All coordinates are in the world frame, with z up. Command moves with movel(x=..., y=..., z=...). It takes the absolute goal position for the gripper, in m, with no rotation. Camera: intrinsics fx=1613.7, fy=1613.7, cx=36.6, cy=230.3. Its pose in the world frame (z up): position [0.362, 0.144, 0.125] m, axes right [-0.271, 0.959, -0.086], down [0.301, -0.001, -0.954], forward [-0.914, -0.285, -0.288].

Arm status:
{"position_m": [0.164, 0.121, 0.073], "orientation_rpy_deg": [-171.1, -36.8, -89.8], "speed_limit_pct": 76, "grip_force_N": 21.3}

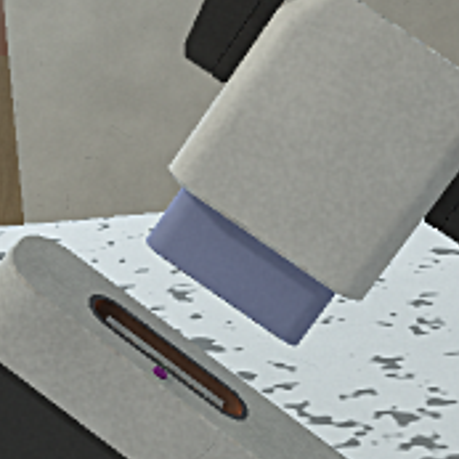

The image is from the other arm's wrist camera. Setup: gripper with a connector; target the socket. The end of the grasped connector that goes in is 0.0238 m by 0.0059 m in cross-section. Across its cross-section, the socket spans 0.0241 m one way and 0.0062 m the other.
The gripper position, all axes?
[0.164, 0.121, 0.073]
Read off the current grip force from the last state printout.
21.3 N
